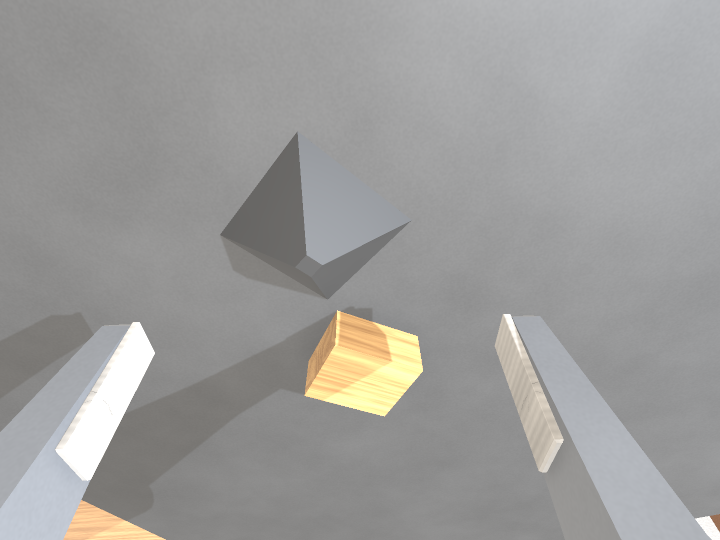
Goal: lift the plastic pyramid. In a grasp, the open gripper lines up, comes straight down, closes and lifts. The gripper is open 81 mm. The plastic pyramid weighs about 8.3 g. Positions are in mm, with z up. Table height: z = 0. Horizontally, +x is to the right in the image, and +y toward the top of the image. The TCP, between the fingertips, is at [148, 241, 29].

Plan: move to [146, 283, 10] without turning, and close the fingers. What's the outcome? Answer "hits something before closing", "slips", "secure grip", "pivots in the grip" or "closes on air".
closes on air

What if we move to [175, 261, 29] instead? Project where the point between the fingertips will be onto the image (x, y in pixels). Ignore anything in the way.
[446, 266]
